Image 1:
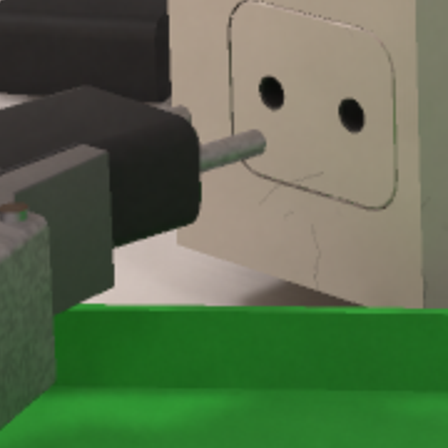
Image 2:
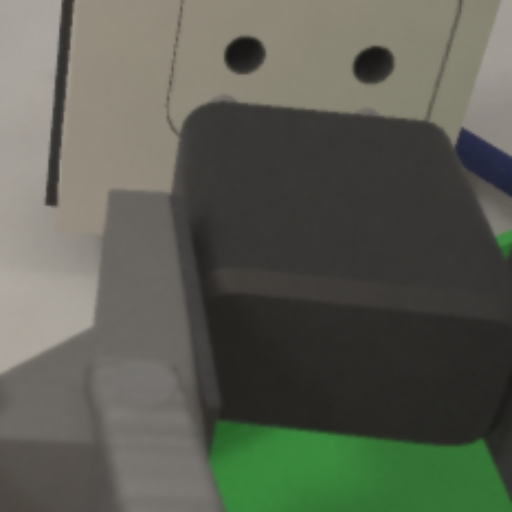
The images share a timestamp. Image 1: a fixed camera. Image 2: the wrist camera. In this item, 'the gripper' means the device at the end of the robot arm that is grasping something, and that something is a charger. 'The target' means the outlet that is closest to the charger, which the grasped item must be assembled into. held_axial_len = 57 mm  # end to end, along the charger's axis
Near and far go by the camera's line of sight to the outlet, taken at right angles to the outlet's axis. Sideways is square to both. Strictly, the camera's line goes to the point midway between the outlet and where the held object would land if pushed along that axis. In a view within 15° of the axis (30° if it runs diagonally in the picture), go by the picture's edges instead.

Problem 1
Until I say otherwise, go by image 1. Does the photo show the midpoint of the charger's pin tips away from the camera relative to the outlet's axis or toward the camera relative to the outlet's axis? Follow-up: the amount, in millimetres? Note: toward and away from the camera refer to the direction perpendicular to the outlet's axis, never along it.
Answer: 4.5 mm away

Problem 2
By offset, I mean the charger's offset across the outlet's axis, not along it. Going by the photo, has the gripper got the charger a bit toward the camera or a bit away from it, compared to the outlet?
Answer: A bit away from the camera, 4.5 mm.

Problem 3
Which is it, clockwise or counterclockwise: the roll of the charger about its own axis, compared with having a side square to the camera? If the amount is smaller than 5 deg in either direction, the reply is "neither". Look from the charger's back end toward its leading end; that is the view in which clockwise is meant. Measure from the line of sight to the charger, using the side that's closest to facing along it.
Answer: Clockwise

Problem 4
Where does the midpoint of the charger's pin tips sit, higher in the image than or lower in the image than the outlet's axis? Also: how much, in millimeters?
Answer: 1.1 mm higher

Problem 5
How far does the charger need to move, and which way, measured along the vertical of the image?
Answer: 1.1 mm toward the bottom

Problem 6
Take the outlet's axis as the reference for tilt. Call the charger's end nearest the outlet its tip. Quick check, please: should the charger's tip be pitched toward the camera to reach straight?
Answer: No

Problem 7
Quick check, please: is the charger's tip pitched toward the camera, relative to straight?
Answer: Yes

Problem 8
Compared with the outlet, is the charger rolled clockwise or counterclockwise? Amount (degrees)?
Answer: 0 deg
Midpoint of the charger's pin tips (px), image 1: (221, 129)
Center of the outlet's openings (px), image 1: (311, 104)
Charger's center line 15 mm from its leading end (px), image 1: (152, 149)
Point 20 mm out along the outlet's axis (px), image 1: (226, 134)
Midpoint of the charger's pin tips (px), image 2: (293, 114)
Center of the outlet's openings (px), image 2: (309, 60)
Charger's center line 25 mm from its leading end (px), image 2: (312, 205)
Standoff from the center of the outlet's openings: 16.6 mm
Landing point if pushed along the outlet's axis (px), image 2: (276, 63)
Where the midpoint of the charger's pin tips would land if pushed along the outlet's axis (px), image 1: (292, 103)
